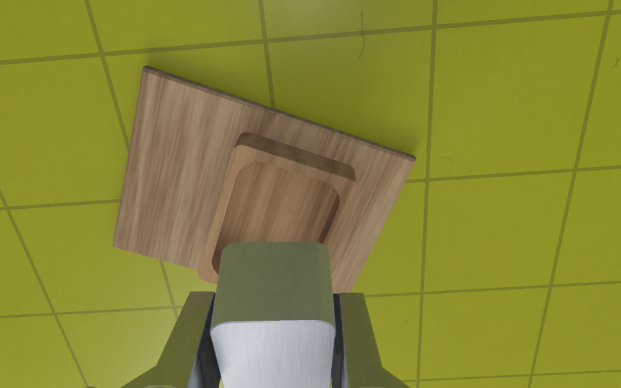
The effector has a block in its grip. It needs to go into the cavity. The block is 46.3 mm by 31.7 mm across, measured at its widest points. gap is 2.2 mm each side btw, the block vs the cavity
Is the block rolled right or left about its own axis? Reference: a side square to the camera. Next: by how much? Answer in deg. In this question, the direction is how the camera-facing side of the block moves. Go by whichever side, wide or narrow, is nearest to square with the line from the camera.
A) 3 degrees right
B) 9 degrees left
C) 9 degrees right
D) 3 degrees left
D
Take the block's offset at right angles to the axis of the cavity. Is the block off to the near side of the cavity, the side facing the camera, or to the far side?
far
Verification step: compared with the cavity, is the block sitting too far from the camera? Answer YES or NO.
YES
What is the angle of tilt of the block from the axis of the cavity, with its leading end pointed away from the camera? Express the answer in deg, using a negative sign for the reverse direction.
-14
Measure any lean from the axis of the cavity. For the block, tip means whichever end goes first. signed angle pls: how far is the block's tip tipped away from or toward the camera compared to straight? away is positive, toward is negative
-14°
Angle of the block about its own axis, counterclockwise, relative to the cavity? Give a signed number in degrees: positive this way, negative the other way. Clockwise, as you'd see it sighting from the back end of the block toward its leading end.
18
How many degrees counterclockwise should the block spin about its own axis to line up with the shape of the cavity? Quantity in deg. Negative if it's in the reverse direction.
-18
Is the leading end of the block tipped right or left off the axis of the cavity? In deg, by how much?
4 degrees left
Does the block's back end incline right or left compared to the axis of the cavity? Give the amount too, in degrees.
4 degrees right
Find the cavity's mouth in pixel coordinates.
(273, 233)
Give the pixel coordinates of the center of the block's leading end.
(277, 289)
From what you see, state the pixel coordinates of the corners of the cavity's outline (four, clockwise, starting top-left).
(243, 155), (346, 188), (298, 299), (207, 273)
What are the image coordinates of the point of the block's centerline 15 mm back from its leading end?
(276, 331)
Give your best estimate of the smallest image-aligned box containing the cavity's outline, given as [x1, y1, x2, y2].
[207, 155, 346, 299]
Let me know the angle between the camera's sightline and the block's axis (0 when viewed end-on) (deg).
54
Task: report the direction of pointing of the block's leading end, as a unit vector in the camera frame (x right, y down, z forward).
[-0.03, -0.67, 0.74]
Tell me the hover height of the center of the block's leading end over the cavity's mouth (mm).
21.6
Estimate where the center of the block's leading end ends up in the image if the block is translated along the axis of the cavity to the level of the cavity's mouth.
(282, 250)
